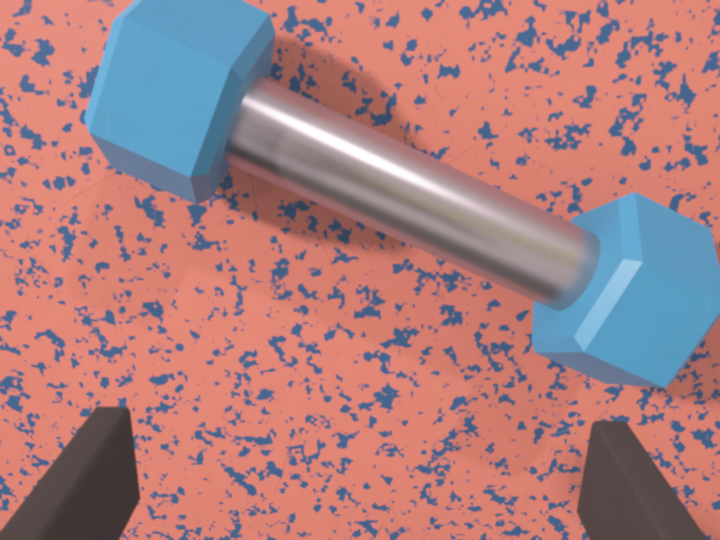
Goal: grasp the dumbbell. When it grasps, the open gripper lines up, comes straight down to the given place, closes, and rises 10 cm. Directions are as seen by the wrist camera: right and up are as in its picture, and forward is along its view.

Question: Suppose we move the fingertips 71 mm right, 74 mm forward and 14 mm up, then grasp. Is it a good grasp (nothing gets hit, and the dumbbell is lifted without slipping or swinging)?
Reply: No
